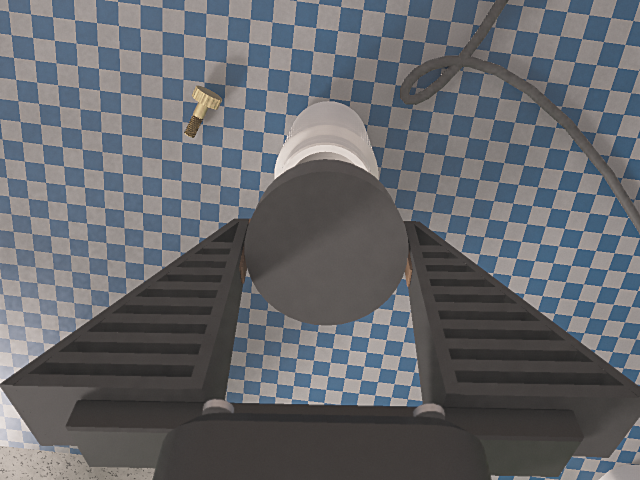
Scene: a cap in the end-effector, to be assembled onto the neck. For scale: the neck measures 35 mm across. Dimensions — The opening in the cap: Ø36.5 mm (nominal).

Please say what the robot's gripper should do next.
Swing the cap's tail end 3.3° away from the camera, pivoting on its leading end. Shift the cap 1 mm left and 2 mm away from the camera. Then slide it straight on.
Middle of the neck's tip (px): (325,190)
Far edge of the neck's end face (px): (323,233)
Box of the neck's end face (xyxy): [279, 145, 371, 233]
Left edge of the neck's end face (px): (279,188)
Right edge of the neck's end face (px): (371,193)
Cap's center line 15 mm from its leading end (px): (326,249)
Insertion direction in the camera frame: [0.03, -0.38, 0.93]
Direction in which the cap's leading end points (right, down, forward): [0.01, -0.32, 0.95]
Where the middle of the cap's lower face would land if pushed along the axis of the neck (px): (327,186)
